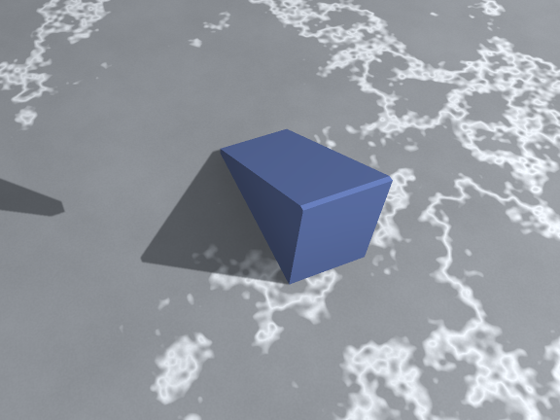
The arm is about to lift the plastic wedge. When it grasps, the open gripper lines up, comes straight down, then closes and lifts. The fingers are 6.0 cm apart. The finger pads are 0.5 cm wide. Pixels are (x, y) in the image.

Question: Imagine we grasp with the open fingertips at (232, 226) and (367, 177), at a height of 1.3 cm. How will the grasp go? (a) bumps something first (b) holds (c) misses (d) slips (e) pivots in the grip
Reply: b
